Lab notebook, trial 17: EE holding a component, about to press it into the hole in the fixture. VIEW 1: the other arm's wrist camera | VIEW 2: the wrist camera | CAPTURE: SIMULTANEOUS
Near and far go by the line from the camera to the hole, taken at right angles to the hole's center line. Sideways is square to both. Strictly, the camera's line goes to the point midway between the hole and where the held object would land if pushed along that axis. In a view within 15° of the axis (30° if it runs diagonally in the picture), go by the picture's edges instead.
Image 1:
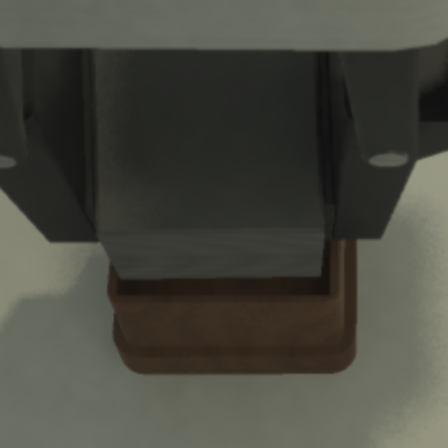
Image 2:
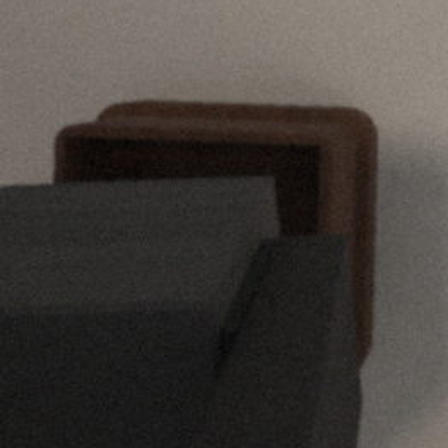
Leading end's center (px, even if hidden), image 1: (218, 182)
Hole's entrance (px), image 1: (227, 205)
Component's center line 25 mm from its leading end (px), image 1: (208, 126)
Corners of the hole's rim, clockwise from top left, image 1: (130, 119), (332, 121), (330, 295), (115, 295)
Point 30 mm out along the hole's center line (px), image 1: (200, 84)
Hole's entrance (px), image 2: (189, 268)
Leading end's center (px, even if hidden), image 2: (161, 291)
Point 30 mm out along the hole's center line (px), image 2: (66, 344)
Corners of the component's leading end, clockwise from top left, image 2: (12, 187), (269, 178), (294, 384), (60, 395)
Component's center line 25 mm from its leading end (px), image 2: (75, 435)
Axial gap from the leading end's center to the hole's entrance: 0.76 cm
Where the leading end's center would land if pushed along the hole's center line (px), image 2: (186, 275)
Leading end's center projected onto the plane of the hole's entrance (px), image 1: (224, 210)
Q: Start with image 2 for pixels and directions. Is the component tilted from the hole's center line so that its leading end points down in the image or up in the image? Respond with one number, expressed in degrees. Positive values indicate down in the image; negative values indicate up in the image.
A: -17
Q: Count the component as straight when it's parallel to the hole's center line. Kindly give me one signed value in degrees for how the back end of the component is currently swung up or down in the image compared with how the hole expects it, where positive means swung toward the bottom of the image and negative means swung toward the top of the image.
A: +17°
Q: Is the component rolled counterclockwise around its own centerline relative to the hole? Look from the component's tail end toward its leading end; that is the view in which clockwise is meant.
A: Yes
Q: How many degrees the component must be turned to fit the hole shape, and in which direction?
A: 3° clockwise
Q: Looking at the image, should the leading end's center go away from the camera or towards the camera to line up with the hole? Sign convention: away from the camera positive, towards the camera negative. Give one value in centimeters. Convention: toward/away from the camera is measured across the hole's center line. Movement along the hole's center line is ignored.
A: -0.09
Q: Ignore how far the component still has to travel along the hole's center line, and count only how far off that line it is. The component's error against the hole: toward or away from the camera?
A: Away
